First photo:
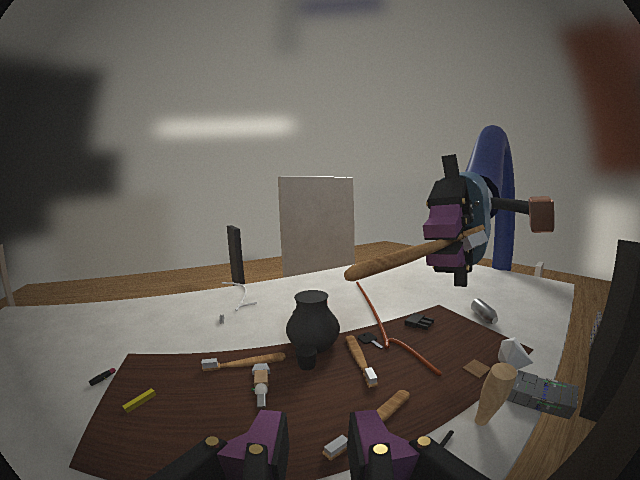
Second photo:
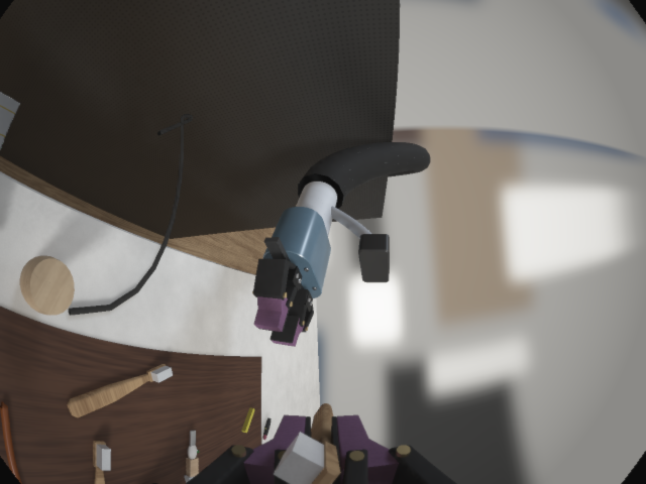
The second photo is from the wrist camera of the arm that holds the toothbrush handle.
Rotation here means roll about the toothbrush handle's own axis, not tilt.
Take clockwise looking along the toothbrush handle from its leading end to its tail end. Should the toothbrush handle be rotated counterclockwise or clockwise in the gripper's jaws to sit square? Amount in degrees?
clockwise, 32°
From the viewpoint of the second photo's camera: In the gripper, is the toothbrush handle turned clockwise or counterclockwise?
clockwise
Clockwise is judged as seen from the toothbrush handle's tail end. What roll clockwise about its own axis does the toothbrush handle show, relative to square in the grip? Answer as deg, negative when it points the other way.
32
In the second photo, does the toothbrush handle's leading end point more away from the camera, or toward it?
away
